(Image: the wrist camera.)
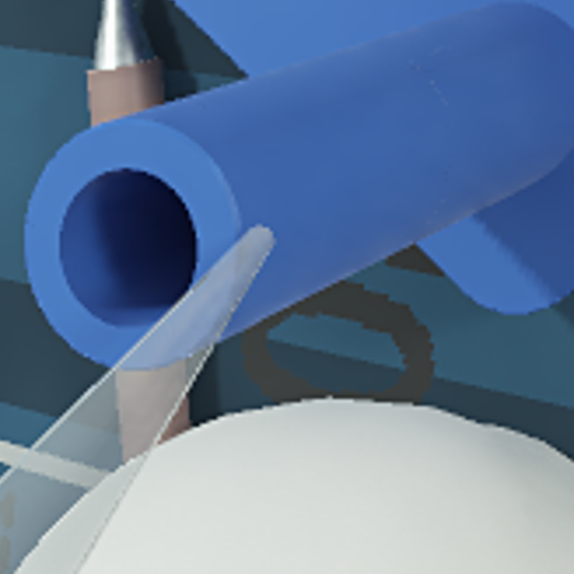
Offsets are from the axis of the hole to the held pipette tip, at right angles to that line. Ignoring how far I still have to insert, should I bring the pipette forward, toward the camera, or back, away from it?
I should bring it back.

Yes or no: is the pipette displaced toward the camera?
Yes

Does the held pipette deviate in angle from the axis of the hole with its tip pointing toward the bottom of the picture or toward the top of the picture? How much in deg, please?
19.4° up

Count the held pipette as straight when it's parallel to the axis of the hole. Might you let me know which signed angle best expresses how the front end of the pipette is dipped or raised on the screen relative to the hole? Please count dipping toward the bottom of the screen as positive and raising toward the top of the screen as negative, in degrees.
-19.4°

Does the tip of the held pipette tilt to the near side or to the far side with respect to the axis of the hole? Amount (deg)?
6.9° to the near side

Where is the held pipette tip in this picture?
(261, 237)

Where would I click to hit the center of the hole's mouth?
(126, 249)

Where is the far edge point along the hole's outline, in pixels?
(64, 276)

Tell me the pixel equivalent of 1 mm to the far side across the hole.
10.2

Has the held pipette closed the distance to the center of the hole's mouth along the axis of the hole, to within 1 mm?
yes

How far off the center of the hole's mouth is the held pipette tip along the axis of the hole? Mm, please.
1 mm

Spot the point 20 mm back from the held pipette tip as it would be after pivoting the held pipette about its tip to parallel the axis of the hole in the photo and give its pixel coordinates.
(137, 292)

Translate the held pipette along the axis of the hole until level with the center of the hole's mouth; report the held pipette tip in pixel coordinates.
(264, 236)

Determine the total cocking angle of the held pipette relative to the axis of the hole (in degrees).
20.6
